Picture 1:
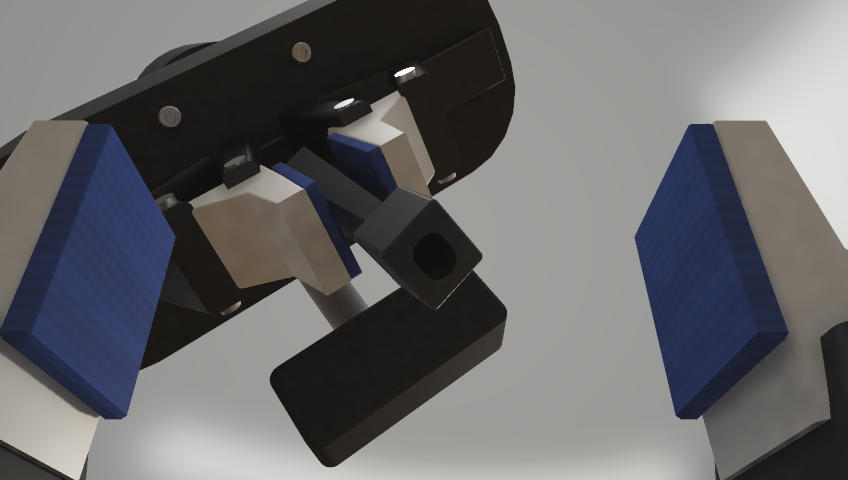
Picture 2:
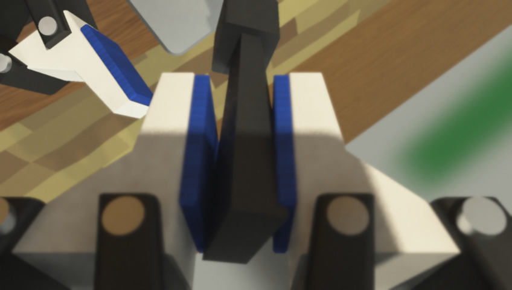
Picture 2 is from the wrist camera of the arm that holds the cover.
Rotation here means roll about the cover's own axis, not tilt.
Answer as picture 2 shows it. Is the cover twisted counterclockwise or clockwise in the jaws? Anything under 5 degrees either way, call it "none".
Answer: Clockwise
